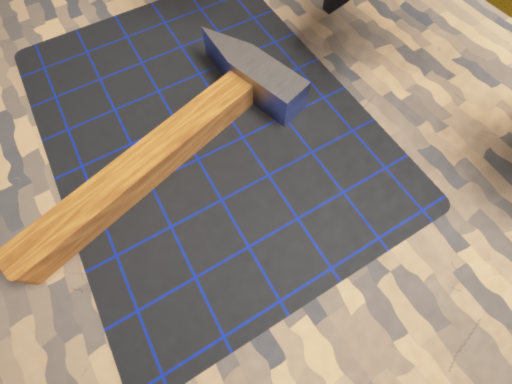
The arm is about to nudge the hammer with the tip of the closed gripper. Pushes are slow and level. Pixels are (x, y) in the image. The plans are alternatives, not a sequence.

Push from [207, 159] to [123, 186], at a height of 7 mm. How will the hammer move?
It slides, and turns clockwise by about 10° (seen from above).

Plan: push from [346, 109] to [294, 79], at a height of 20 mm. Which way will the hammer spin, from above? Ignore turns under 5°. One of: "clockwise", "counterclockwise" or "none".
counterclockwise

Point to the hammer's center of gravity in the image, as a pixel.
[245, 86]

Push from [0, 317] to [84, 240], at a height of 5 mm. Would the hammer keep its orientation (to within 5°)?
Yes.
